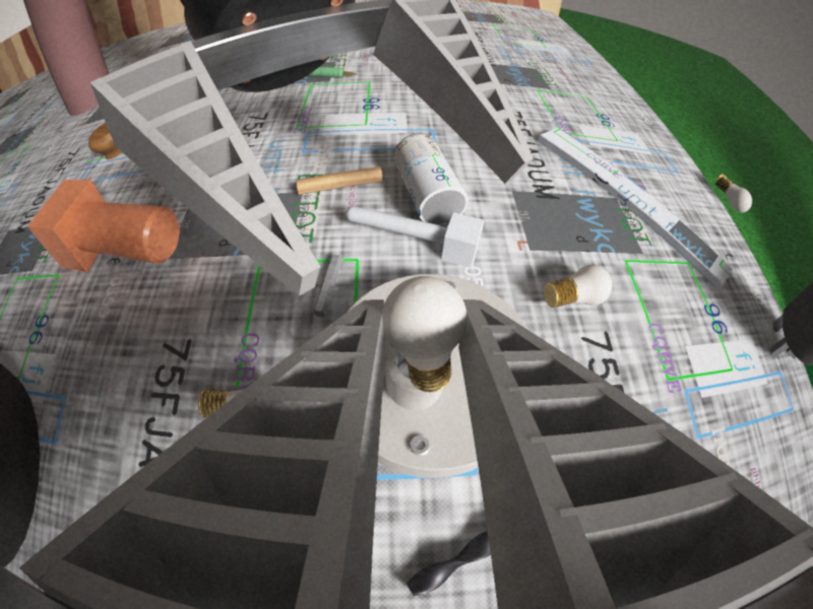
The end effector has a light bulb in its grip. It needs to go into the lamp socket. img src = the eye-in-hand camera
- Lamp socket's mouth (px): (417, 361)
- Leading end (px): (430, 375)
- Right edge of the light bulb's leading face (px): (451, 376)
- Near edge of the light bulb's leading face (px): (427, 393)
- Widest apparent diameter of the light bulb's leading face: 41 px
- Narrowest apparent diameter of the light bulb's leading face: 35 px
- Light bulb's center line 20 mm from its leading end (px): (425, 330)
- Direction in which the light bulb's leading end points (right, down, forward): [0.11, 0.67, 0.74]
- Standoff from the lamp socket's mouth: 10 mm
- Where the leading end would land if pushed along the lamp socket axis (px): (427, 388)
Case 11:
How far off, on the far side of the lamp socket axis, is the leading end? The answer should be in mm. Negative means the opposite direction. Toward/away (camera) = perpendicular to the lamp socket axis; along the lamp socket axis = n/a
-8
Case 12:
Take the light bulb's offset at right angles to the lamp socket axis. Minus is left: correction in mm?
-4 mm
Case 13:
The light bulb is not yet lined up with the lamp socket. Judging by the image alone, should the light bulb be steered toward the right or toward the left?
Toward the left
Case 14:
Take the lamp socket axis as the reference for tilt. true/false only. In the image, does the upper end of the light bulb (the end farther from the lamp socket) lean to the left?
true
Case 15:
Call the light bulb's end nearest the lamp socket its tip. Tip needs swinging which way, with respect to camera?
Away from the camera.
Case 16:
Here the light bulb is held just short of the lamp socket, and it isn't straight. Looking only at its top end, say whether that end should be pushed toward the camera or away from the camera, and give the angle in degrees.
Toward the camera, 8°
